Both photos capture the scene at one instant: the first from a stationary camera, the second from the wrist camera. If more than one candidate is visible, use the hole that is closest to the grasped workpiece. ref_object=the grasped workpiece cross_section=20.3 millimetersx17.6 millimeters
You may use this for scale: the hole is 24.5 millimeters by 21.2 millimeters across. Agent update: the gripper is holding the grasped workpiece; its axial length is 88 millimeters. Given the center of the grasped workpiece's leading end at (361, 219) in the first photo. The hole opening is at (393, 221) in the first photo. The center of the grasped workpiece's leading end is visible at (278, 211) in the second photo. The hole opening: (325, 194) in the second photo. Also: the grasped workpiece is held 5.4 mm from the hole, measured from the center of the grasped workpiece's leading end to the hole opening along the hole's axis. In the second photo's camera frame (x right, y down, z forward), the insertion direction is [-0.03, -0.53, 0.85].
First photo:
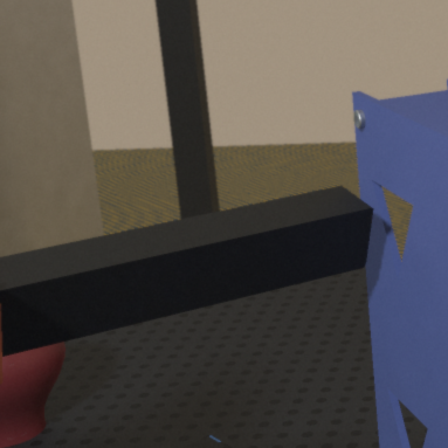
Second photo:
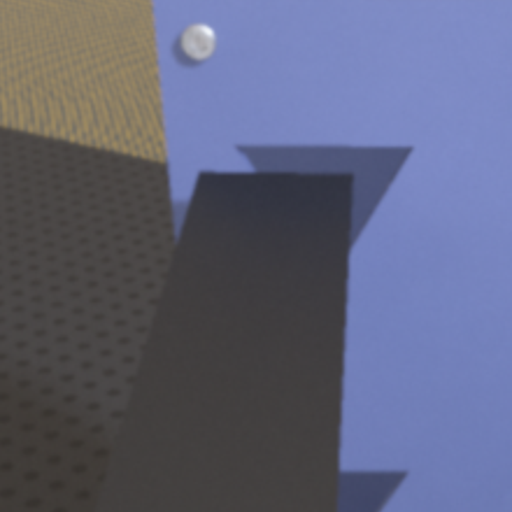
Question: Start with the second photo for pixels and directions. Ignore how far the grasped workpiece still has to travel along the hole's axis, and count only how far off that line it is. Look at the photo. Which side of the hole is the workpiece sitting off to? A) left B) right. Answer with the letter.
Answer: A
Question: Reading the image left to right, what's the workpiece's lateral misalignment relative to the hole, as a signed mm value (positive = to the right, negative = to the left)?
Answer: -6.2 mm
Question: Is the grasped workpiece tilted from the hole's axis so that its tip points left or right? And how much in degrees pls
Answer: 0°
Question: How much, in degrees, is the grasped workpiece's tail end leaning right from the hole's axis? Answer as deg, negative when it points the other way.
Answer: 0
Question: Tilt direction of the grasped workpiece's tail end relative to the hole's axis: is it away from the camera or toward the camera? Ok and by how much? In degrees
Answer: away, 2°
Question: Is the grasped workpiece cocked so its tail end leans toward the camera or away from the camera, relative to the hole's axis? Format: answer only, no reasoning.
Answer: away
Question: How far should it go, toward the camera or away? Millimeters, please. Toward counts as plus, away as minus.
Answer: +1.0 mm
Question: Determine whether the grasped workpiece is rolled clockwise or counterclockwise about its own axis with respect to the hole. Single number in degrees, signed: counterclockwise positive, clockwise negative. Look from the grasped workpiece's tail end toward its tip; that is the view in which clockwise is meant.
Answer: -1
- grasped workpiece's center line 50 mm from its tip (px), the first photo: (137, 270)
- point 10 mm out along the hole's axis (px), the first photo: (352, 229)
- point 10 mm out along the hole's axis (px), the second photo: (323, 223)
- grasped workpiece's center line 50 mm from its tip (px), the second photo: (244, 420)
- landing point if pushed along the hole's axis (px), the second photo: (280, 196)
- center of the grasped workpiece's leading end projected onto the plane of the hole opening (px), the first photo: (383, 215)
